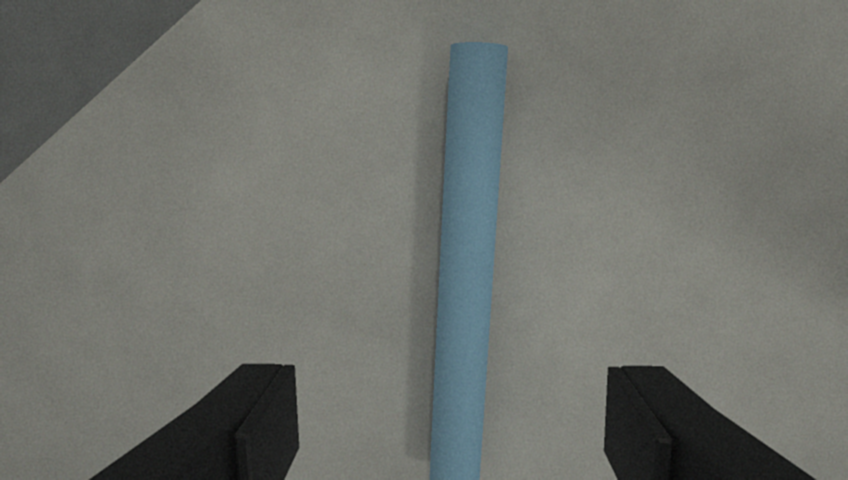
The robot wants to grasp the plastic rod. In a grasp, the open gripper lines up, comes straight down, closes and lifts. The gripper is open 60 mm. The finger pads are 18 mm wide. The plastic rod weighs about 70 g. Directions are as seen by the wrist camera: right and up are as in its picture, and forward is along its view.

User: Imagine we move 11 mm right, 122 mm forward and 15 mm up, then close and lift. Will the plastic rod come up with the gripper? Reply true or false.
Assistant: false

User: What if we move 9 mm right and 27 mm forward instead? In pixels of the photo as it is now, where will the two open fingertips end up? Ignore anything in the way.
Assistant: (358, 375) and (607, 376)
